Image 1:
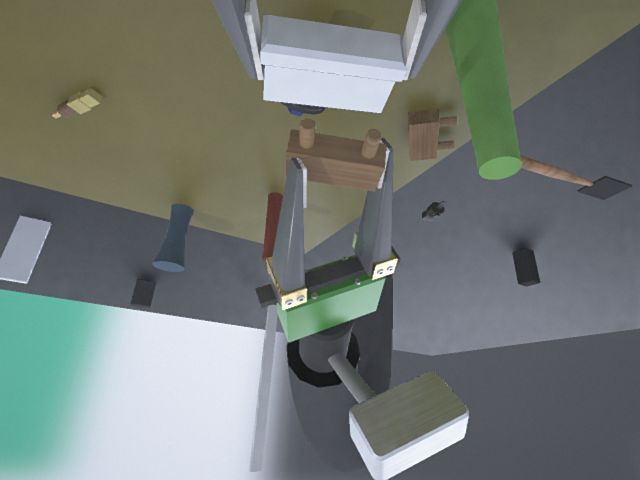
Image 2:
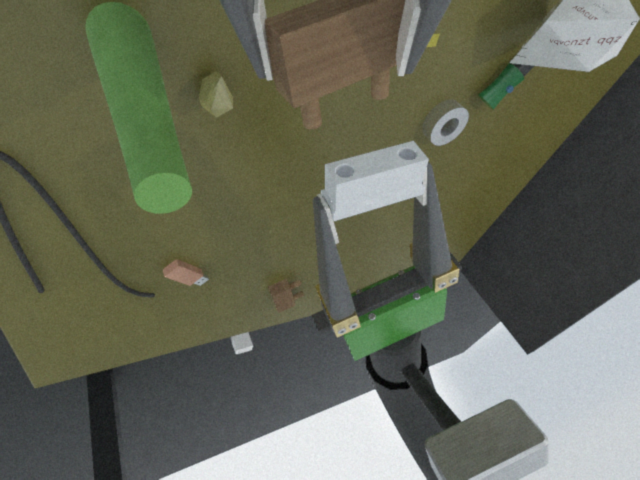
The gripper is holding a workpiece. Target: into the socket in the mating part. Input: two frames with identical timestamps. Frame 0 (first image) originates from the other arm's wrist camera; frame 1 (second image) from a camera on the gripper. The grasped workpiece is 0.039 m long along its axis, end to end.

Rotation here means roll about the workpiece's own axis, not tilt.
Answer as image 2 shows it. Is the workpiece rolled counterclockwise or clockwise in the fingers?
Counterclockwise
